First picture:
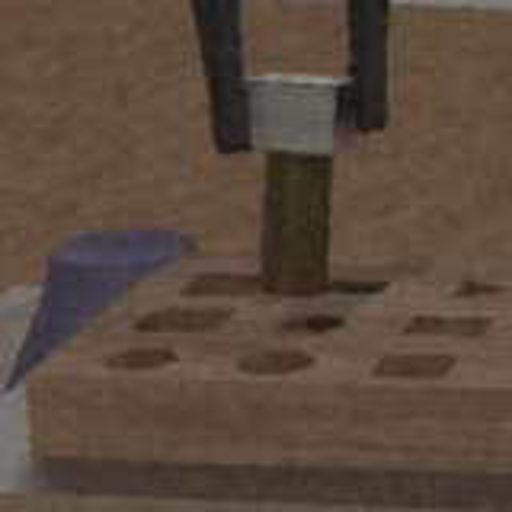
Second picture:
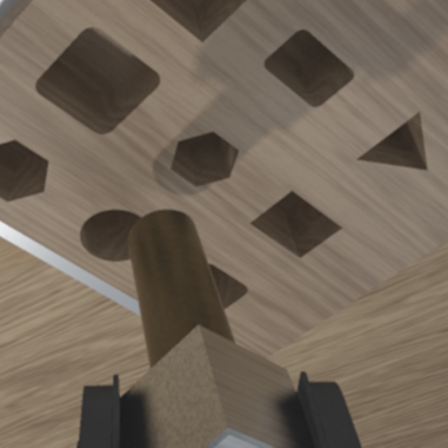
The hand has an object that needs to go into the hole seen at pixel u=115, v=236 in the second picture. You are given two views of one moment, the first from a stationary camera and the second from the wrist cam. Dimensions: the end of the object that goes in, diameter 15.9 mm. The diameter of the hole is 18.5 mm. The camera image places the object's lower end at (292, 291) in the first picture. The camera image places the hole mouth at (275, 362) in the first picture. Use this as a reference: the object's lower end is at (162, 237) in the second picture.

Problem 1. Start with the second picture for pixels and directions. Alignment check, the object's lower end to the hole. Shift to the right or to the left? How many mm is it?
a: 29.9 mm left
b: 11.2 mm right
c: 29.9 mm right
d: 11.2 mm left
d

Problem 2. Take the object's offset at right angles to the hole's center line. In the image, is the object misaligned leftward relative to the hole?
No

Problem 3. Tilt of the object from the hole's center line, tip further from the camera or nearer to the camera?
Further

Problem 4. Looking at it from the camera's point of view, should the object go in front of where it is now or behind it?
behind
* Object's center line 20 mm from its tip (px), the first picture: (296, 206)
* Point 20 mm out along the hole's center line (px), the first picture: (270, 277)
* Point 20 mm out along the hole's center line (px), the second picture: (113, 307)
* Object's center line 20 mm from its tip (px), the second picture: (182, 314)
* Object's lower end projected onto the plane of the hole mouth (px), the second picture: (159, 197)
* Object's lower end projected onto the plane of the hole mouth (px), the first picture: (295, 341)
